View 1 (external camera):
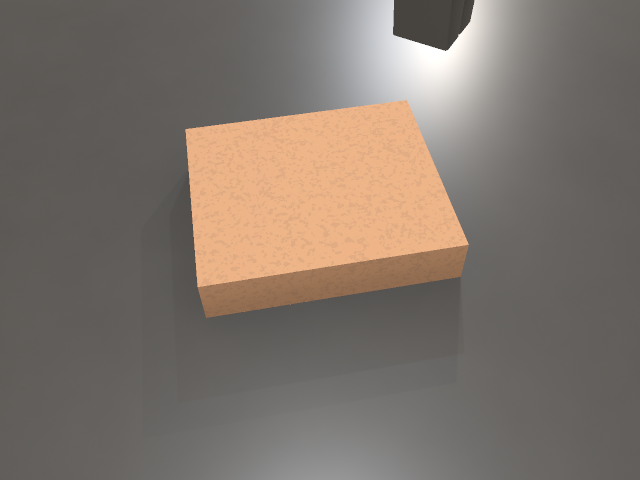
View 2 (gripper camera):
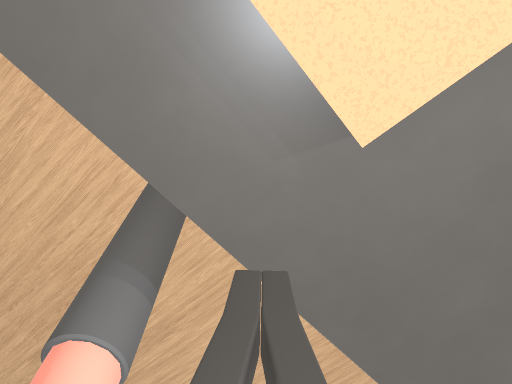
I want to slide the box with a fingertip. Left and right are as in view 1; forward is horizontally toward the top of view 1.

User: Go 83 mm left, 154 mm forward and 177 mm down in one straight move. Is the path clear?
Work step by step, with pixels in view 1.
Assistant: Path of the gripper's tip: (432, 27) to (242, 141)
Height above the table: 190 mm to 12 mm
After 228 mm, a finger hits the box at (259, 141).
Answer: No
